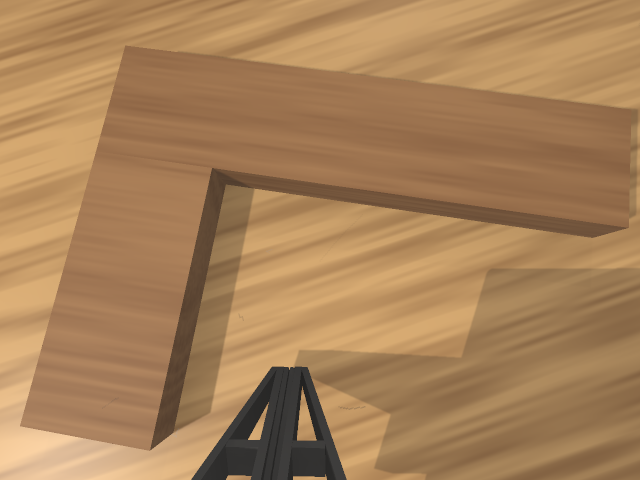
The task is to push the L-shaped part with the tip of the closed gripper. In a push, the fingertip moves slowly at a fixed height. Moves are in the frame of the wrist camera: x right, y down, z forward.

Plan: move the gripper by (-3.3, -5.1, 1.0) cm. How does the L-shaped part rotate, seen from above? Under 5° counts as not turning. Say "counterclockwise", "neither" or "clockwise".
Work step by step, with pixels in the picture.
The push goes from (290, 374) to (167, 168).
In the picture, it goes mostly up.
The center of mass is at (286, 190).
The push's line passes left of the center of mass.
Pushing up, left of the center of mass, turns it clockwise.
Answer: clockwise

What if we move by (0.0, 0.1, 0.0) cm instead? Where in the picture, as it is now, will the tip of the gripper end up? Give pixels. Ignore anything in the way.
(290, 377)
